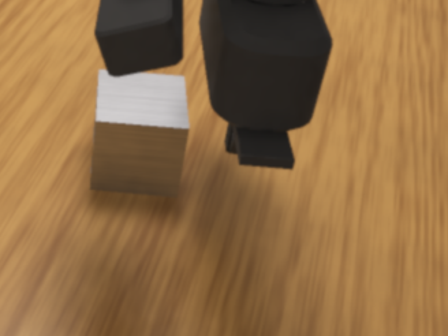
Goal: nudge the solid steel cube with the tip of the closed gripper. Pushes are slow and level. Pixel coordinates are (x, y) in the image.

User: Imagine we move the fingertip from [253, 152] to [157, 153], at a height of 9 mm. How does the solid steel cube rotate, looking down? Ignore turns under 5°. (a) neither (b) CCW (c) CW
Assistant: a
